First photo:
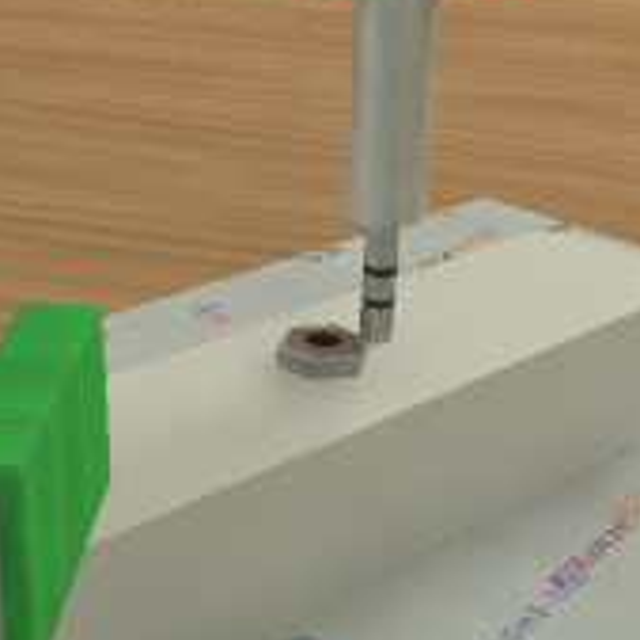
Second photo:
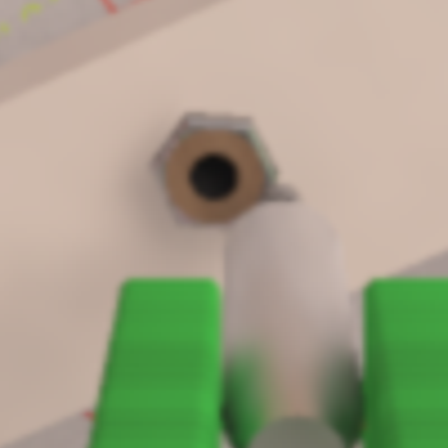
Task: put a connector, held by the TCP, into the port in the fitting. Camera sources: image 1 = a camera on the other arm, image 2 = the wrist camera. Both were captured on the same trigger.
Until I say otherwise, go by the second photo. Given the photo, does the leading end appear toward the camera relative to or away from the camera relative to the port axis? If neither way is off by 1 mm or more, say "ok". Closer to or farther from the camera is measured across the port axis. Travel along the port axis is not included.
Away
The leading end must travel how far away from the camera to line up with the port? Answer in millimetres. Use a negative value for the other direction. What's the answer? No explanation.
-1.9
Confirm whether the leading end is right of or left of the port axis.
Right
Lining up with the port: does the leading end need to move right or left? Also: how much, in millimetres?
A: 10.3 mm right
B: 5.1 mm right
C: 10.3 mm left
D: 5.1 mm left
D
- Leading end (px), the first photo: x=375, y=340
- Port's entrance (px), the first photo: x=323, y=339
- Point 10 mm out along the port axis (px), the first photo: x=327, y=250
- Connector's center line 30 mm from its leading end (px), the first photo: x=393, y=60
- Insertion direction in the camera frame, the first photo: [-0.05, 0.93, 0.35]
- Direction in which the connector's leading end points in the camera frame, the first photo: [-0.06, 0.93, 0.35]
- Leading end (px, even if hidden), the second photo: x=279, y=202
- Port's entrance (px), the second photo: x=214, y=176
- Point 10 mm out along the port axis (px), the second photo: x=211, y=213
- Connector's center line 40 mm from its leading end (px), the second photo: x=291, y=390
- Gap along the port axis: 0.2 mm
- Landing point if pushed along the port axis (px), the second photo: x=279, y=201
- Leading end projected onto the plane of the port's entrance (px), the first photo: x=375, y=342
